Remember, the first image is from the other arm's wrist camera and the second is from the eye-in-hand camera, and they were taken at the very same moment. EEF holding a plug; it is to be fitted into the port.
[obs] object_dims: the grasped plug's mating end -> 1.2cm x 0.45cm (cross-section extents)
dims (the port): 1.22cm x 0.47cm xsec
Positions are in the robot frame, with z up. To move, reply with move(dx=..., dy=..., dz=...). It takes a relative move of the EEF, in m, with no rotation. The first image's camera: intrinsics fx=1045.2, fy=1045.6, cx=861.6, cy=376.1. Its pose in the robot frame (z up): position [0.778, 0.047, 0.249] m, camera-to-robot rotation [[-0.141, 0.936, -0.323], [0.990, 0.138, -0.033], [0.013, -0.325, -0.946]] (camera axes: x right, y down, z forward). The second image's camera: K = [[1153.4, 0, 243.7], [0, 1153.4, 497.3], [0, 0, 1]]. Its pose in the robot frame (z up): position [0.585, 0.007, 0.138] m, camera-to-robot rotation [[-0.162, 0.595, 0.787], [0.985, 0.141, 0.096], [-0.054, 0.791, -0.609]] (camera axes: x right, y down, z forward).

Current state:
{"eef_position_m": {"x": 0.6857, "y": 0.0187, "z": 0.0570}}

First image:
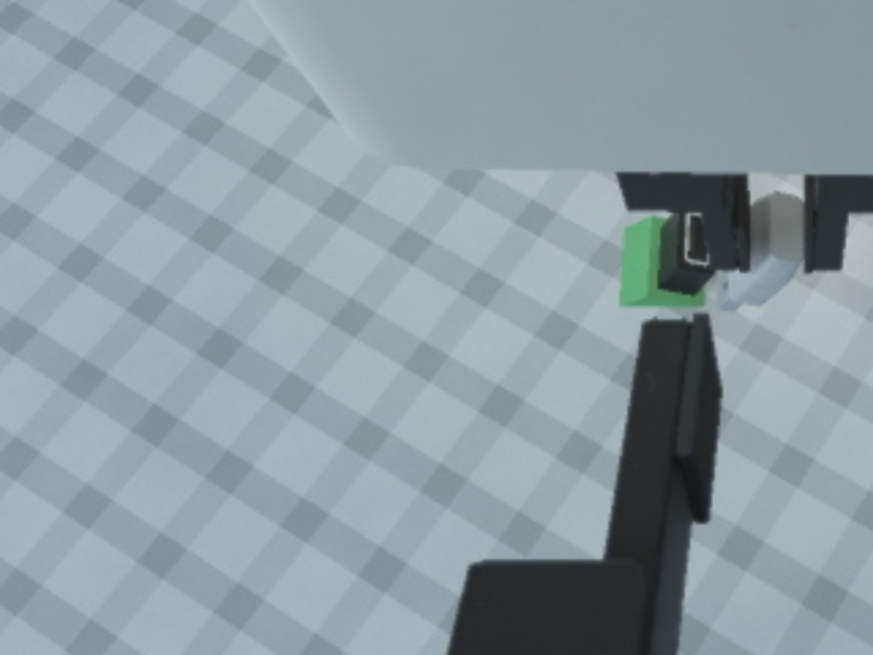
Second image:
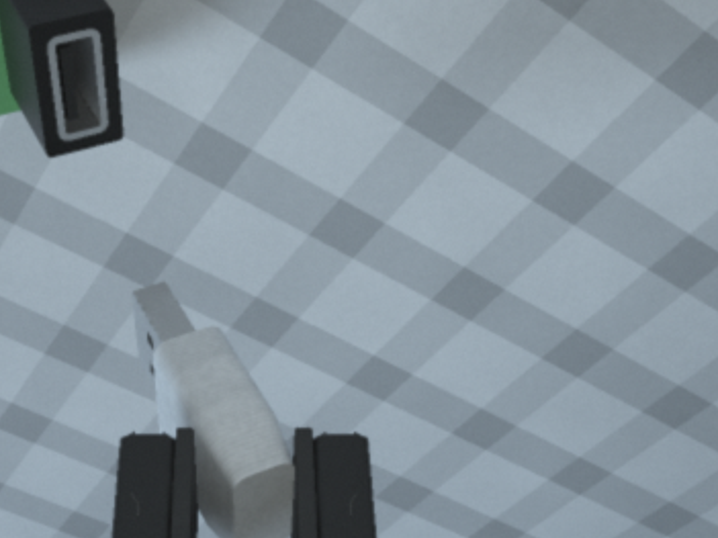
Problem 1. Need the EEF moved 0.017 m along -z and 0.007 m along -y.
move(dx=0.0000, dy=-0.0070, dz=-0.0170)
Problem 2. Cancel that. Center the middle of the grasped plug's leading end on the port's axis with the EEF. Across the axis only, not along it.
move(dx=-0.0206, dy=-0.0033, dz=0.0001)
